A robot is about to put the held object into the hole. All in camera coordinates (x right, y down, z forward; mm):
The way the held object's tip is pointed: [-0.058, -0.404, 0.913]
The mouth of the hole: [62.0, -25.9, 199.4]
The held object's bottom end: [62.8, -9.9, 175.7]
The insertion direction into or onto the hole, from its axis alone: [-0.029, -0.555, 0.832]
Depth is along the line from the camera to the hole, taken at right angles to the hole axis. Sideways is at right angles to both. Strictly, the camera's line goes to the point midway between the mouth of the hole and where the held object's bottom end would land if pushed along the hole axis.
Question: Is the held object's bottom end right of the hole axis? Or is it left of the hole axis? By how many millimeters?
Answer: 0.1 mm left
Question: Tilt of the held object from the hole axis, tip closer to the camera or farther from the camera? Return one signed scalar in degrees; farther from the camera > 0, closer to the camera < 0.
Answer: 7
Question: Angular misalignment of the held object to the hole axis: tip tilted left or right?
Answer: left
